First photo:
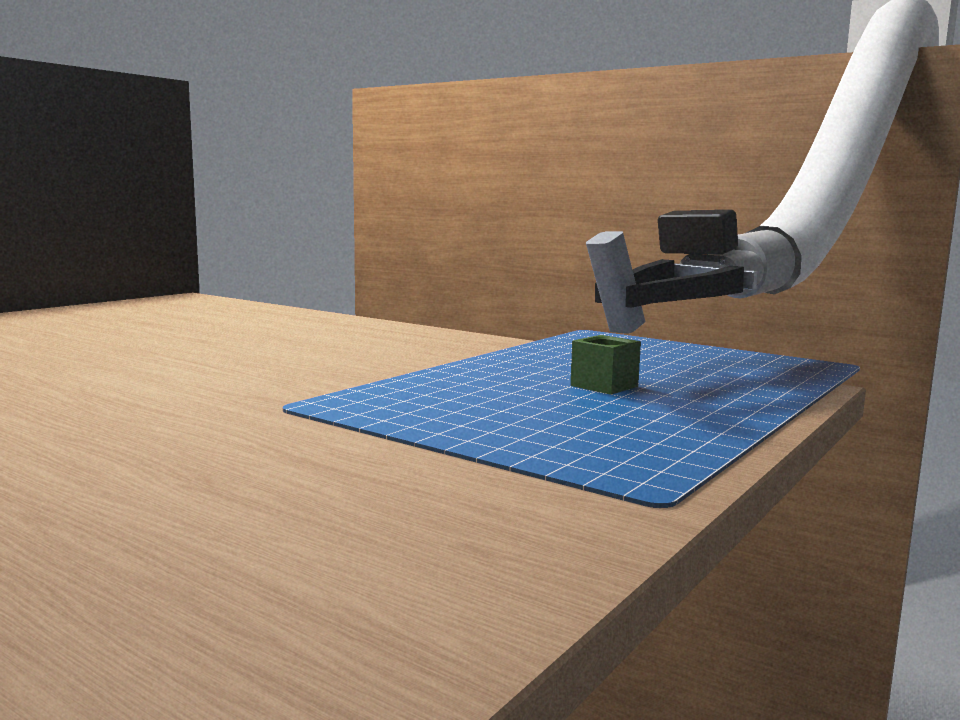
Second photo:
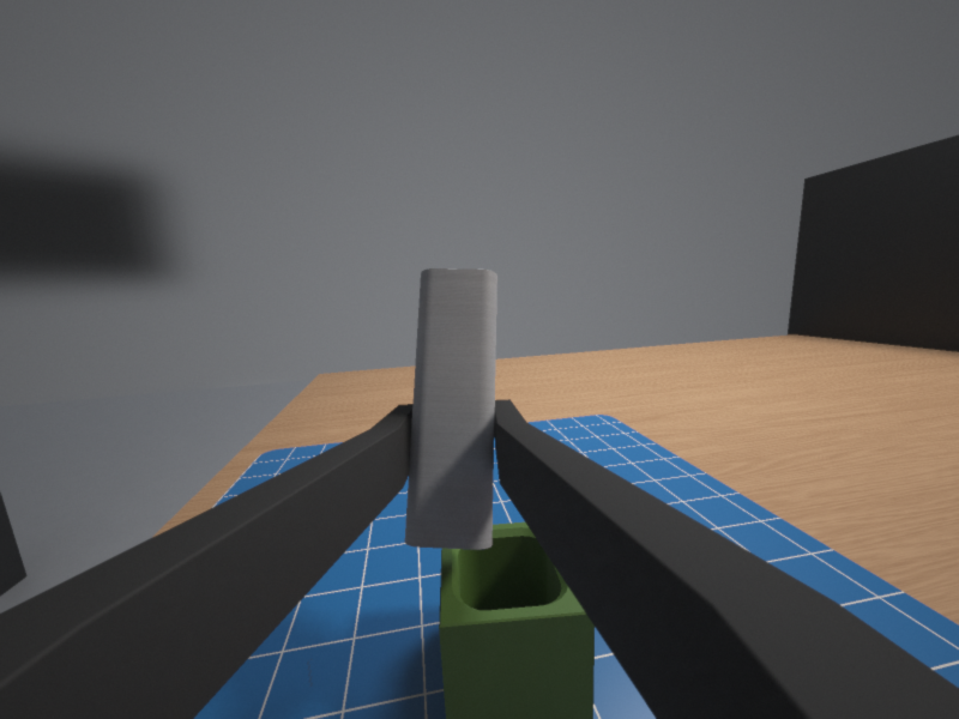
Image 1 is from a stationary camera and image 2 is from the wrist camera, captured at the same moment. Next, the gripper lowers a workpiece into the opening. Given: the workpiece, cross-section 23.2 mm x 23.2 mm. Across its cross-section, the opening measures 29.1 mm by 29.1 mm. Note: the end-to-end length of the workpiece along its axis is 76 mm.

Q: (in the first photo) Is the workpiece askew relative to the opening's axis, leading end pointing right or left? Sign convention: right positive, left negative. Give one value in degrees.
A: 16
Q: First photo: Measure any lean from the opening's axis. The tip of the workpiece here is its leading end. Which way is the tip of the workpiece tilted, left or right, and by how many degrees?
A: Right, 16 degrees
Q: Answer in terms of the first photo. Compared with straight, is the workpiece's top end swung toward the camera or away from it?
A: The top end is swung toward the camera.
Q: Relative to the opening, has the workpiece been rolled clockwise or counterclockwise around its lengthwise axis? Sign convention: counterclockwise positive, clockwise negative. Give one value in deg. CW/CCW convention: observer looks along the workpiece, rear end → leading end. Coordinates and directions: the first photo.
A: -4
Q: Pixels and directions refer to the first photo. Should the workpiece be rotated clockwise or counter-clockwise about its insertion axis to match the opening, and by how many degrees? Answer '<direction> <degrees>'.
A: counter-clockwise 4
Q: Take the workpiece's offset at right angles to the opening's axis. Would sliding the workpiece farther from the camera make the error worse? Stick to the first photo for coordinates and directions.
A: No
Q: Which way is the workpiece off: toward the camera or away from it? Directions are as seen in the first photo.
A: Toward the camera, 5.3 mm.
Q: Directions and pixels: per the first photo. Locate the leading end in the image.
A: x=627, y=326
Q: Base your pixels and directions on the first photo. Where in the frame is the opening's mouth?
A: x=606, y=340
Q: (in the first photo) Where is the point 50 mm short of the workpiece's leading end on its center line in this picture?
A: x=612, y=268
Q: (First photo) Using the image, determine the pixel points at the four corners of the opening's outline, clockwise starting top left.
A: x=581, y=340, x=601, y=336, x=632, y=340, x=611, y=345
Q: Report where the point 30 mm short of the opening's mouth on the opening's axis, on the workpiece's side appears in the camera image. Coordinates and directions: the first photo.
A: x=608, y=303
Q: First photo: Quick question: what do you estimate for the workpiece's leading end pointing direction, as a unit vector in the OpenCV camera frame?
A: [0.30, 0.87, 0.39]
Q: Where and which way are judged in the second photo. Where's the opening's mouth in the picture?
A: x=506, y=563
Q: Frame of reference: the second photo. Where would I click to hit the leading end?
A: x=450, y=536
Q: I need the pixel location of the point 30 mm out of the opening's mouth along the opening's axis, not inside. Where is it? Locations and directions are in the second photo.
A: x=502, y=471
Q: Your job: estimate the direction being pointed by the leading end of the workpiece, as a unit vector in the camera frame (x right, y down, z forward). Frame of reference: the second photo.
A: [-0.03, 0.98, -0.19]
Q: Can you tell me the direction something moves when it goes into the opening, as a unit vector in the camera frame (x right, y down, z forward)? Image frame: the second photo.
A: [0.05, 0.98, 0.19]
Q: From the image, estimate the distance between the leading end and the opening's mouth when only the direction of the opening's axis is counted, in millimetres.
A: 13.4 mm
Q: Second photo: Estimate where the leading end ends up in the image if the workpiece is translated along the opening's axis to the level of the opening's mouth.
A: x=453, y=577
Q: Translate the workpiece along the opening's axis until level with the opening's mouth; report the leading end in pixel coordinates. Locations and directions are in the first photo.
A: x=626, y=342
